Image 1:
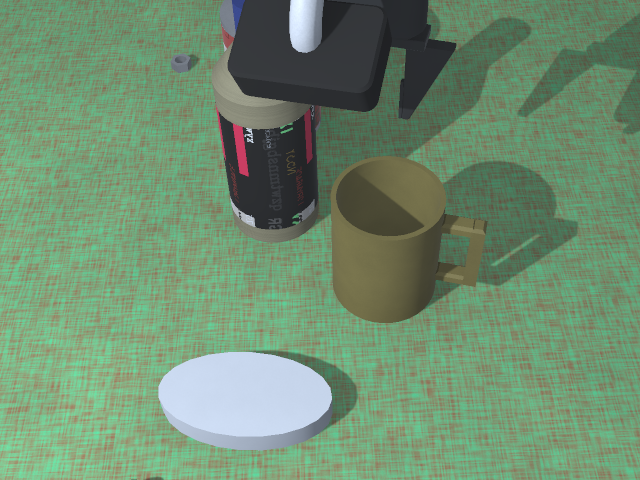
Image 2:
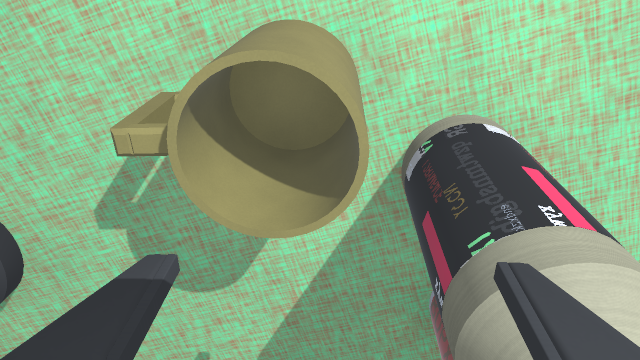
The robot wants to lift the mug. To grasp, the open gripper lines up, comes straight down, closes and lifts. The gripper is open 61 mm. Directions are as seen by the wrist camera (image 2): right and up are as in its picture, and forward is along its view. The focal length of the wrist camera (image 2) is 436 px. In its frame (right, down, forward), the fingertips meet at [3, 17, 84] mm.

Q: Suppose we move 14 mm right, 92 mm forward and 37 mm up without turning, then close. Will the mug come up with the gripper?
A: Yes

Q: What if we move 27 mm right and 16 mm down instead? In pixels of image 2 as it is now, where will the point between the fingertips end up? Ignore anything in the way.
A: [476, 346]

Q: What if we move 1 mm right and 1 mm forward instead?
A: [341, 264]

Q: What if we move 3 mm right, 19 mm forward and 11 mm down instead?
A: [344, 294]
